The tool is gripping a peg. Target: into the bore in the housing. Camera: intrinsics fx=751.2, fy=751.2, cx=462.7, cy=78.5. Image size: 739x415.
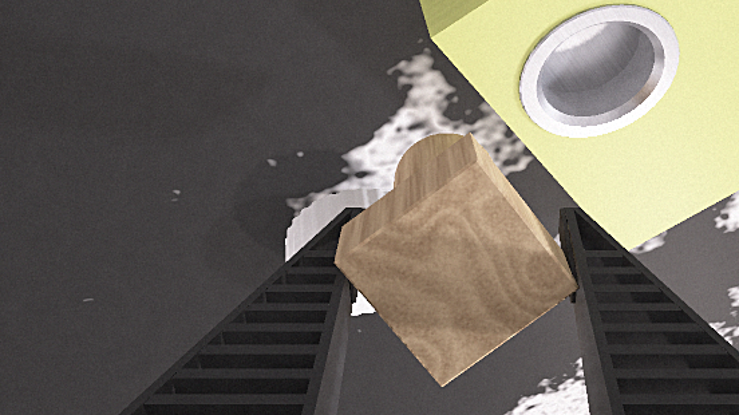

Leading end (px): [446, 183]
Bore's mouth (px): [601, 76]
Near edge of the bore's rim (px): [588, 32]
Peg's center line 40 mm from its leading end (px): [456, 256]
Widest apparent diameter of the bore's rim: 121 px
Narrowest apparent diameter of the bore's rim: 85 px
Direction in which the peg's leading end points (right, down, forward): [-0.07, -0.20, 0.98]
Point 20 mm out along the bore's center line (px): [632, 132]
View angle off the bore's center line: 45°
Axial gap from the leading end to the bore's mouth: 11.8 mm
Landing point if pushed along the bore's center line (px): [437, 148]
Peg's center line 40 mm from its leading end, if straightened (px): [484, 333]
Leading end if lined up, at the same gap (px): [618, 108]
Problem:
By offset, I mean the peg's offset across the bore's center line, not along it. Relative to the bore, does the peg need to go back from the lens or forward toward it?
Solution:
Forward toward the lens, 2.2 mm.
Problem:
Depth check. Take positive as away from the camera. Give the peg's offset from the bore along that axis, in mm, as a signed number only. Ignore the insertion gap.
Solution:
+2.2
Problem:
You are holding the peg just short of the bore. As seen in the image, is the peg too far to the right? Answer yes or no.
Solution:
No
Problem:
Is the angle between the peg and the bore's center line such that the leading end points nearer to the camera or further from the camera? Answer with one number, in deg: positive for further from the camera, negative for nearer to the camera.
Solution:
29
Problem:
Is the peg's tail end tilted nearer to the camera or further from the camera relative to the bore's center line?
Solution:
Nearer
